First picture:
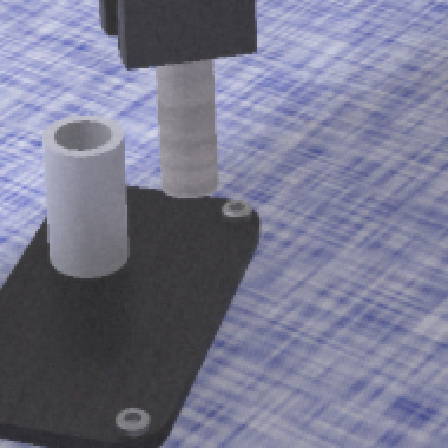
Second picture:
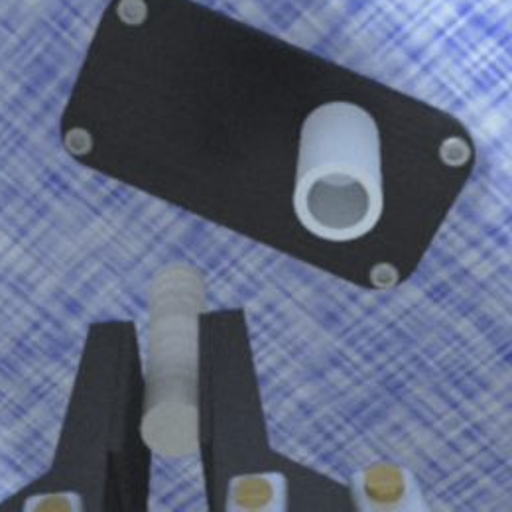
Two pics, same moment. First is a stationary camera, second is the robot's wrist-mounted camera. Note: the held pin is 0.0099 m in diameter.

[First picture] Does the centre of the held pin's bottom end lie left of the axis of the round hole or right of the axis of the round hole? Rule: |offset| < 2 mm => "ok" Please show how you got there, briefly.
Leading end at (190, 186), round hole at (82, 135)
Gap along the axis ≈ 4.3 mm
Pushed straight in, it lands at (190, 207)
Its miss has a component of 104.8 px right
Scale that way ≈ 5.44 px/mm
Offset = 104.8 / 5.44 = 19.3 mm
Final answer: right
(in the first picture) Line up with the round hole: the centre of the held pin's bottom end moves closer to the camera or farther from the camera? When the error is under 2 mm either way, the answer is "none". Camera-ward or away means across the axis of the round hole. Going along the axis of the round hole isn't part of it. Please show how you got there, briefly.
The first picture: leading end at (190, 186), round hole at (82, 135)
The second picture: leading end at (178, 285), round hole at (337, 201)
Let g be the gap along the axis, d the offset away from the first picture's camera, and s the offset to the right in the first picture
s ≈ 19.3 mm
In the first picture it looks -10.1 mm out along the axis: 0.86 g + 0.5 d - 0.02 s = -10.1
In the second picture it looks -28.7 mm across the axis (right is positive): 1.0 d - 0.09 s = -28.7
Solving: g = 4.4 mm, d = -27.0 mm
Final answer: farther
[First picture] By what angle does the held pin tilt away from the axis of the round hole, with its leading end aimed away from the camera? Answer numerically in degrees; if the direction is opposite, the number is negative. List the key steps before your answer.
Leading end at (190, 186)
20 mm back along its center line: (185, 80)
If it were straight, that would be at (188, 87)
The difference has a component of 7.9 px farther from the camera
At about 2.83 px/mm, that's 7.9 / 2.83 = 2.8 mm
Its rear end leans asin(2.8 / 20) = 8° that way, so its leading end points closer to the camera
Final answer: -8
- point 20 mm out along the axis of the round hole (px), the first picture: (78, 41)
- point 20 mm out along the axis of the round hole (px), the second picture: (336, 260)
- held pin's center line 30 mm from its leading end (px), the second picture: (175, 389)
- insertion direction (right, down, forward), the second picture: [0.14, -0.33, 0.93]
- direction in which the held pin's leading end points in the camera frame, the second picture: [0.00, -0.32, 0.95]
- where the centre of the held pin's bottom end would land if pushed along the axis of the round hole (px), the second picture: (182, 273)
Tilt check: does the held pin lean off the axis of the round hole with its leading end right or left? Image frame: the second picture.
left
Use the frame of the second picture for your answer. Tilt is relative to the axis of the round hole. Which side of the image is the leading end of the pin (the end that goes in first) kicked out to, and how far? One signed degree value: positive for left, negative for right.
8°
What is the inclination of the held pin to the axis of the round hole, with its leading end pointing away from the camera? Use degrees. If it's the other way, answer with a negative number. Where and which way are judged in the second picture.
2
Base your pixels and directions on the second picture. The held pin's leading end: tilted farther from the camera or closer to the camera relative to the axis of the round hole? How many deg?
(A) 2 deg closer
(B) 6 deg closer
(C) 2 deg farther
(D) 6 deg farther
C
